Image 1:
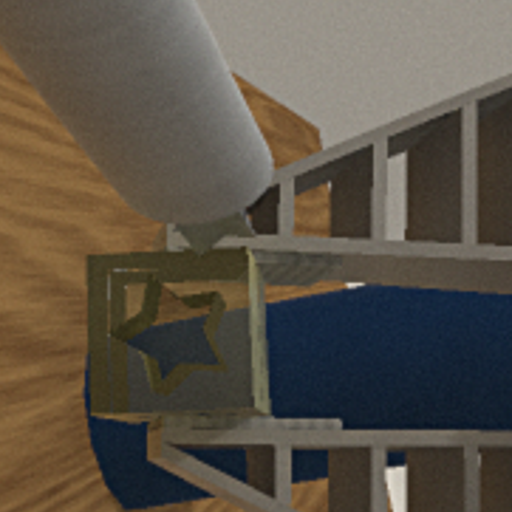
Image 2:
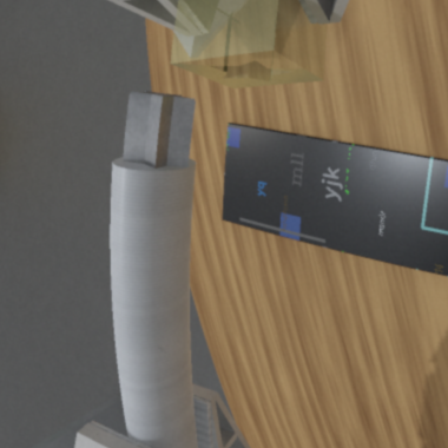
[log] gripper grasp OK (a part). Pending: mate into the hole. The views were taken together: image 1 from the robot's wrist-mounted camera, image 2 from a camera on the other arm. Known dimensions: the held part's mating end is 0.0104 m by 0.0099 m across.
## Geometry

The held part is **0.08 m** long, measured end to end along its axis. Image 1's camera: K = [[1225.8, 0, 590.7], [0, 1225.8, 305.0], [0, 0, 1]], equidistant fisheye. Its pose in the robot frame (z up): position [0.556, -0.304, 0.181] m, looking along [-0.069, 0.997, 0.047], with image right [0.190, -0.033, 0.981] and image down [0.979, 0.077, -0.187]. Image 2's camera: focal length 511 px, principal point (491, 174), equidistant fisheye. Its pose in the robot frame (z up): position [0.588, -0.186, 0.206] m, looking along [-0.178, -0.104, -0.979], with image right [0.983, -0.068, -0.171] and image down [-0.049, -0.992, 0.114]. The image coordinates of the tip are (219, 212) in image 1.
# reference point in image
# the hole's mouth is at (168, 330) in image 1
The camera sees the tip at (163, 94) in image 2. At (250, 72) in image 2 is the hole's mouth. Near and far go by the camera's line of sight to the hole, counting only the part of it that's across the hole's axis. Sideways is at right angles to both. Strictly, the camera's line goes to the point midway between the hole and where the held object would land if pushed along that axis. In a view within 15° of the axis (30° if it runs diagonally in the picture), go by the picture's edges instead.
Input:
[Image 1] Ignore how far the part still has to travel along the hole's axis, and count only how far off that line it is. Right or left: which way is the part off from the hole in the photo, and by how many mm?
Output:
Right, 5.6 mm
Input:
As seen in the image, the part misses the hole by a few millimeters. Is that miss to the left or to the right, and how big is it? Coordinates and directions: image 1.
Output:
To the right, 5.6 mm
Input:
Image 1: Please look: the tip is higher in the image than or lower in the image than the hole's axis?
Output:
Higher
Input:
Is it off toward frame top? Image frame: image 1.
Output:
Yes
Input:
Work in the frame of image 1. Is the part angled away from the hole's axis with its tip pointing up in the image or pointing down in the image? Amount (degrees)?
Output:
Down, 11 degrees
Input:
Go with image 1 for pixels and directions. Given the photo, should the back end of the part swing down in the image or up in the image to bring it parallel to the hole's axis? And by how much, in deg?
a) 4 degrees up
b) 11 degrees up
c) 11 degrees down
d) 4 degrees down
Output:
c
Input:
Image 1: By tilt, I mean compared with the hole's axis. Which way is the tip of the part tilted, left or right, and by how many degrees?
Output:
Right, 9 degrees
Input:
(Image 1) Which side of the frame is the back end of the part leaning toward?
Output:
Left
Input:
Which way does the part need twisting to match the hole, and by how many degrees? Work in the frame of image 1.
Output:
Counterclockwise, 4°
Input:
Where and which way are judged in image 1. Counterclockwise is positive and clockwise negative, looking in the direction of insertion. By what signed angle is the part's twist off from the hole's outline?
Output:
-4°
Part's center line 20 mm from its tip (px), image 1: (164, 127)
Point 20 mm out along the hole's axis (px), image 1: (135, 306)
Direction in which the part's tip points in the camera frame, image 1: [-0.02, 0.32, 0.95]
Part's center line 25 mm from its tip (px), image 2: (151, 255)
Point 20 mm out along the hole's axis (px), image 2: (246, 205)
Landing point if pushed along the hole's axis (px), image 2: (165, 70)
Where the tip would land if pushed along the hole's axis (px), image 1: (223, 219)
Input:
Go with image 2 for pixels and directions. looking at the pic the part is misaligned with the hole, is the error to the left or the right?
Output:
to the left
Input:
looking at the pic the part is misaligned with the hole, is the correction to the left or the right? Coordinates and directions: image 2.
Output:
to the right
